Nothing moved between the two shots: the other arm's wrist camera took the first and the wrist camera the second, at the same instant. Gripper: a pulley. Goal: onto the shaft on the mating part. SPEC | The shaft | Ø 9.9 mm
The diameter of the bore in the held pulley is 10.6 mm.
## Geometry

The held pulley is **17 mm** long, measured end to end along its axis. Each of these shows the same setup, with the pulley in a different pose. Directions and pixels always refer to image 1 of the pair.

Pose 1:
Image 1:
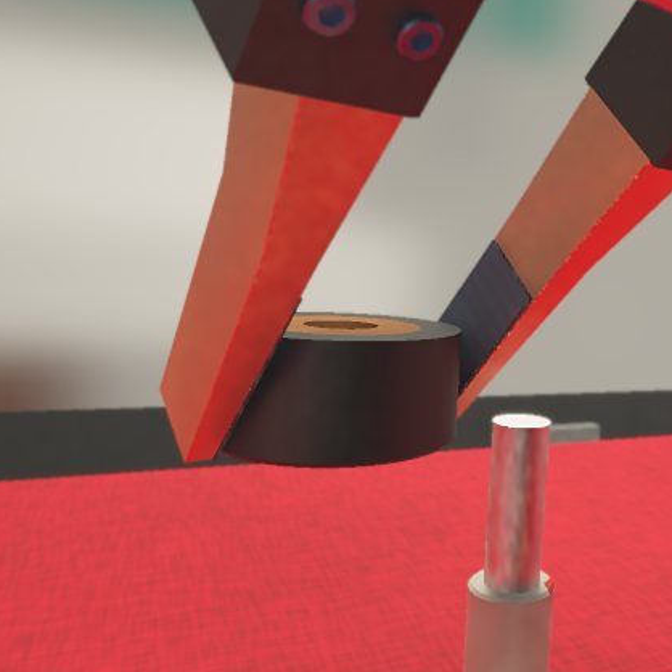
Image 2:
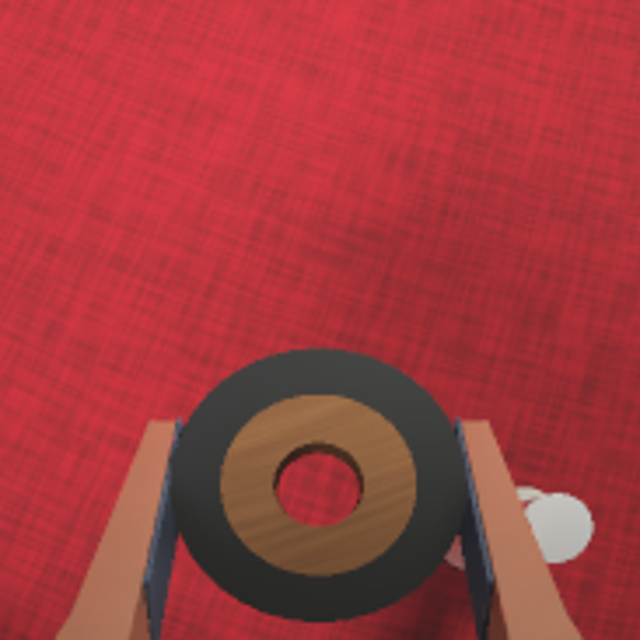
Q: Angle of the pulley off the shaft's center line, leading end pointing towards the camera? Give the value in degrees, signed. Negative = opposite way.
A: 0

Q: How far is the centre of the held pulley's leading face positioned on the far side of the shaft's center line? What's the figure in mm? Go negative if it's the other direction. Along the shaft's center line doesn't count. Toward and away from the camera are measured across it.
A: -13.4

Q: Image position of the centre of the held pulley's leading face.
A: (336, 436)

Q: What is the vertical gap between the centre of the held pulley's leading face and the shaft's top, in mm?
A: 0.1 mm

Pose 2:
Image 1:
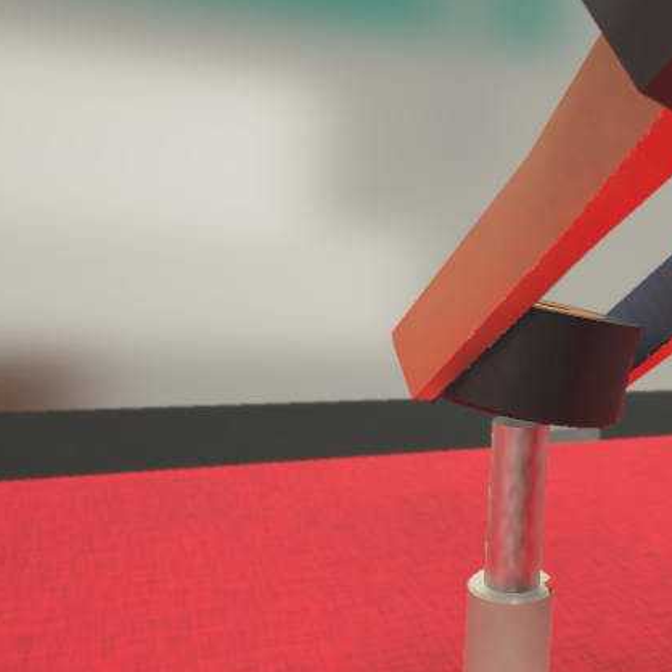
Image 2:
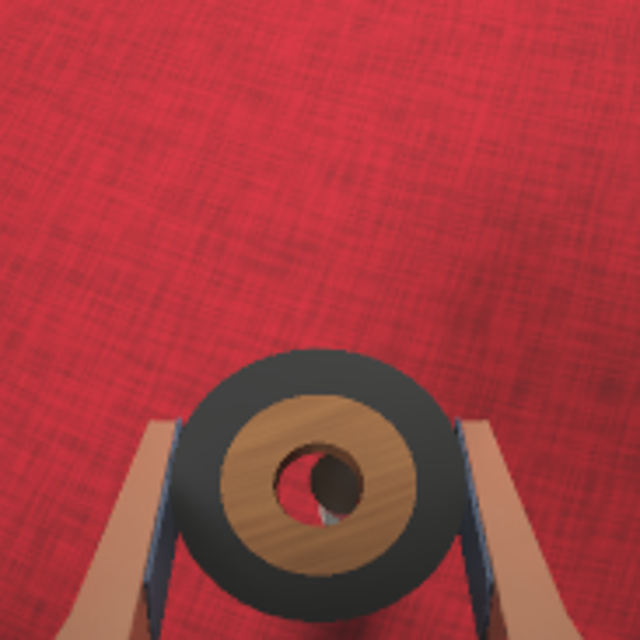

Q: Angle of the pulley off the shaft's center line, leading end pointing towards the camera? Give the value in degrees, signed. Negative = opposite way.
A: 2

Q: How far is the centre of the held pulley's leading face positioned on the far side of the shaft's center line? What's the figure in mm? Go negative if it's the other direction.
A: -3.6

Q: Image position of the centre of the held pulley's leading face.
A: (517, 400)

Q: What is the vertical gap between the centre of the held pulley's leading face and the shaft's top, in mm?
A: 4.4 mm

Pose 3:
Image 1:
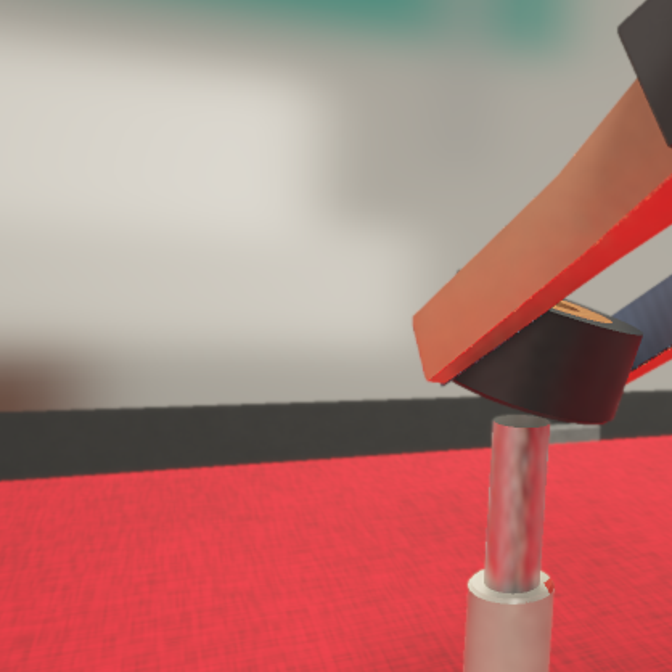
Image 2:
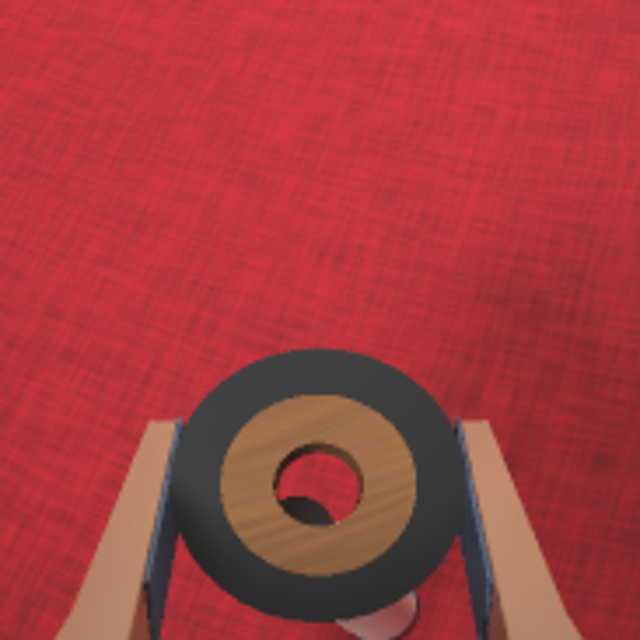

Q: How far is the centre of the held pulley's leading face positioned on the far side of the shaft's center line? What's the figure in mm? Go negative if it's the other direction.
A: 5.9

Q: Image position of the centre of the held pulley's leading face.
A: (521, 389)

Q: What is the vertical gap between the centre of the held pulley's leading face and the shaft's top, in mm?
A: 4.5 mm

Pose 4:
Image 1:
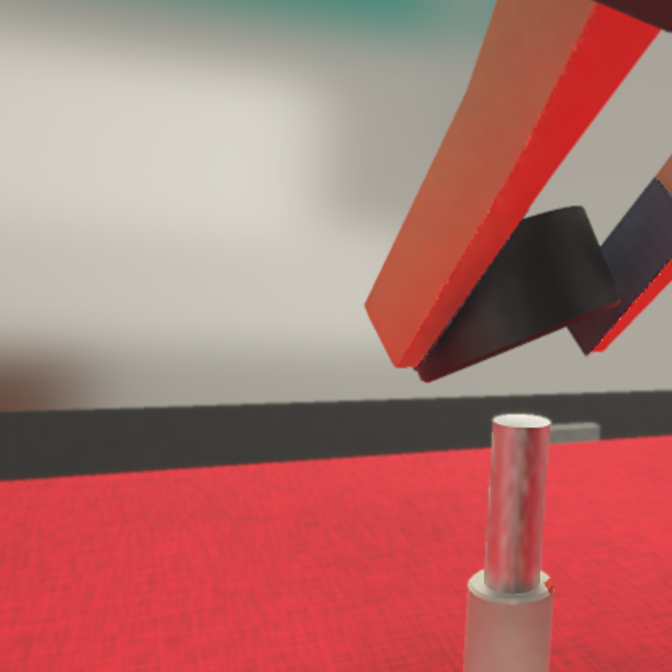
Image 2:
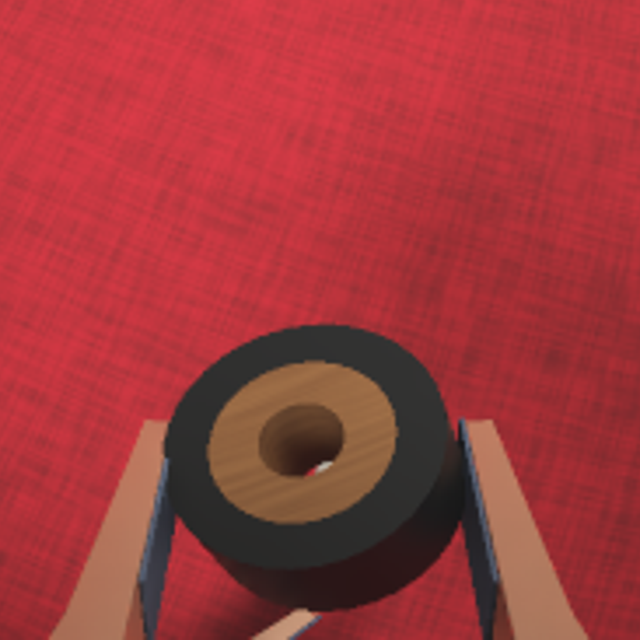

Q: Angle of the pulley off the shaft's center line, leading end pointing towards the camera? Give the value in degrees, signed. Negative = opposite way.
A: 7

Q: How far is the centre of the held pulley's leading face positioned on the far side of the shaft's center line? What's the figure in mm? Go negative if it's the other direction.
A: -6.7

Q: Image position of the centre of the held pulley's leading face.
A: (524, 343)

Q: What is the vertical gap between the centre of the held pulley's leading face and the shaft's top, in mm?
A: 14.5 mm

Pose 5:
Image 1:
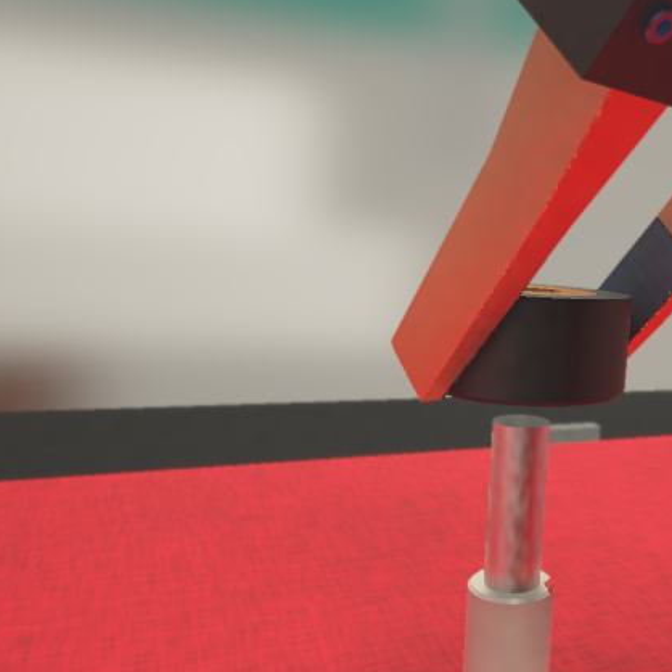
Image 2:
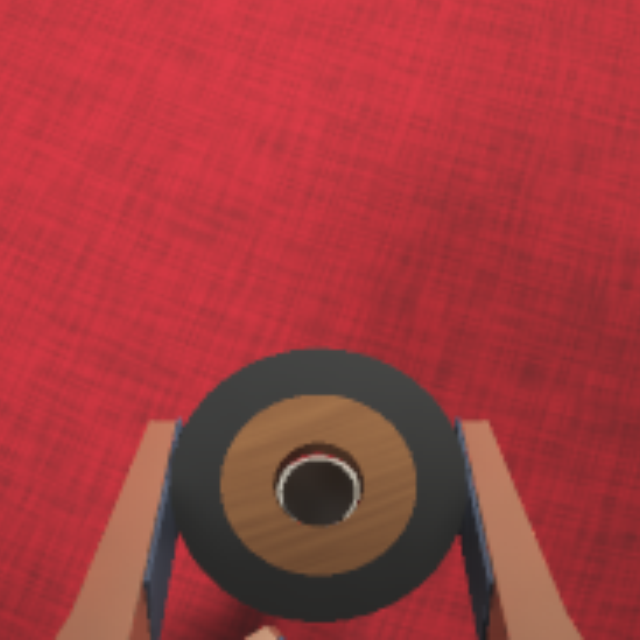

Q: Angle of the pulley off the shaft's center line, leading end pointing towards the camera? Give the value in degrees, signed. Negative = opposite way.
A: 0

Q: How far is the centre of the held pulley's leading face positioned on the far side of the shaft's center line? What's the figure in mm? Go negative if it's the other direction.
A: 0.0

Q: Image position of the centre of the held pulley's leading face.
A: (524, 386)

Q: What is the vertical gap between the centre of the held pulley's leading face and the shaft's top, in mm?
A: 6.2 mm
